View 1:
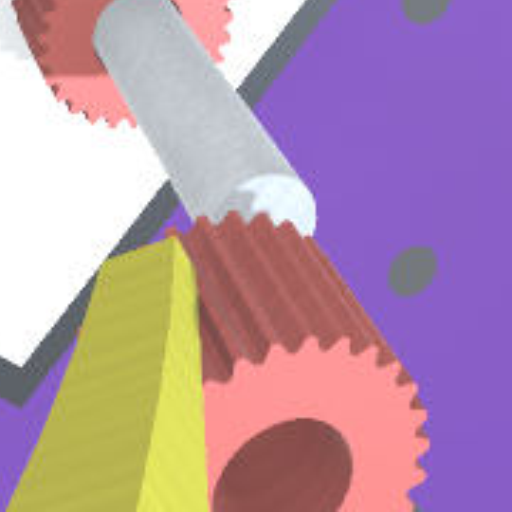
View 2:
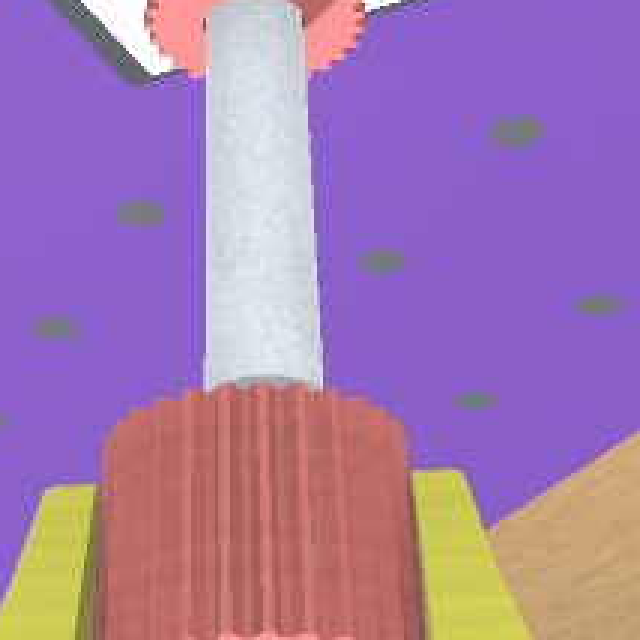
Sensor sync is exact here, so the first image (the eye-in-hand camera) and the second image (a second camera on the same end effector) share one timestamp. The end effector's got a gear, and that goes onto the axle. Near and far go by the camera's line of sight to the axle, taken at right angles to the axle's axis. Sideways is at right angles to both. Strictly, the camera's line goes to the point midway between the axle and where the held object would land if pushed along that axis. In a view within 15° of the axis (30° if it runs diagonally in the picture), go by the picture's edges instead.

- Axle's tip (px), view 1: [263, 227]
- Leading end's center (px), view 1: [209, 342]
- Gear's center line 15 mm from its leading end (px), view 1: [268, 459]
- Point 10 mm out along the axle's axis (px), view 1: [303, 288]
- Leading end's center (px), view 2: [254, 445]
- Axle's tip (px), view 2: [264, 400]
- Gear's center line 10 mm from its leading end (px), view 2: [257, 570]
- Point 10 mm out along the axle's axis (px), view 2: [267, 510]
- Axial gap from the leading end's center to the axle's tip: 8.0 mm
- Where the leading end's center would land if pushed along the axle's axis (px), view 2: [252, 356]
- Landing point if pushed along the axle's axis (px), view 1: [182, 290]
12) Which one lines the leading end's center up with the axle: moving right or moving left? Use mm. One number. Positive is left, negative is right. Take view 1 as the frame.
-10.0
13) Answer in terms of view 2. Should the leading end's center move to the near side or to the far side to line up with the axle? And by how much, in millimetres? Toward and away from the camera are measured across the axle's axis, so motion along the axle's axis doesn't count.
Far side, 10.0 mm
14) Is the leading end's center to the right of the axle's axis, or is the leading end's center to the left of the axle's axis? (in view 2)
Left
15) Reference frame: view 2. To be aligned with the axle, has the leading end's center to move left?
No
